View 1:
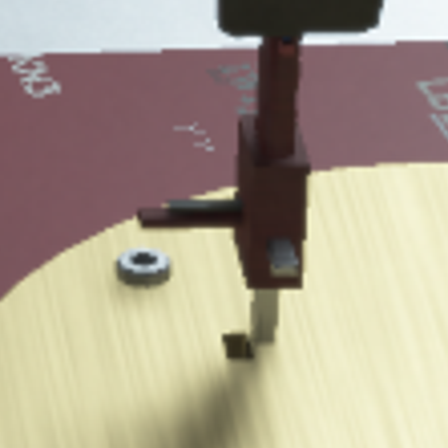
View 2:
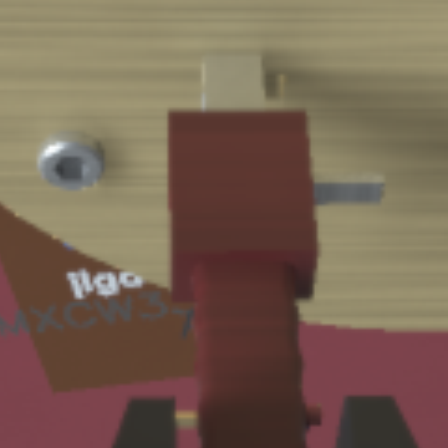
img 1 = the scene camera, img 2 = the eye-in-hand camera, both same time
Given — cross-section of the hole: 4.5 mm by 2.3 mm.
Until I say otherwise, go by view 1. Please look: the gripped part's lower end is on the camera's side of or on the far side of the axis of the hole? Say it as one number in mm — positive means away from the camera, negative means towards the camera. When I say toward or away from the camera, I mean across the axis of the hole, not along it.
2
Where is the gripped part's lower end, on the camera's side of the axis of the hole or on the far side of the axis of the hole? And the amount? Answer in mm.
far side, 2 mm
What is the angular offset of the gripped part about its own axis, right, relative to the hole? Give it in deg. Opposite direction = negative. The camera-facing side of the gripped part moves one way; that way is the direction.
0
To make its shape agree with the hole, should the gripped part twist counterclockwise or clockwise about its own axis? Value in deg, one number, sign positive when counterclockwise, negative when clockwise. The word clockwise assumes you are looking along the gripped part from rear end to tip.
0
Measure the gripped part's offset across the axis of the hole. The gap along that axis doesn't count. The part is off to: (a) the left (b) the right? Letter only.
b
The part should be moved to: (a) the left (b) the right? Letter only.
a
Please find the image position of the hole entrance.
(237, 346)
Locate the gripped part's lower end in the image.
(263, 333)
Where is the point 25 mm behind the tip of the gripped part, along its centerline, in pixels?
(278, 69)
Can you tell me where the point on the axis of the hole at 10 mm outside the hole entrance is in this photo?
(243, 242)
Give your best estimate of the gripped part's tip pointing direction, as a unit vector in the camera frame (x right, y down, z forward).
[0.05, 0.84, 0.54]
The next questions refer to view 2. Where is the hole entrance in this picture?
(251, 87)
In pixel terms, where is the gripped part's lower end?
(231, 64)
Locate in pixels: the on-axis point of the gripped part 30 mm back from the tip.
(252, 431)
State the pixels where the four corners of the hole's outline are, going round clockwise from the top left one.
(219, 74), (285, 74), (283, 99), (217, 99)
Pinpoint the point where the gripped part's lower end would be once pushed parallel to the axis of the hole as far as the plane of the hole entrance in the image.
(231, 60)
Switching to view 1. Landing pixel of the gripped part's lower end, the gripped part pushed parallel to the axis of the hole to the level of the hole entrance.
(263, 336)
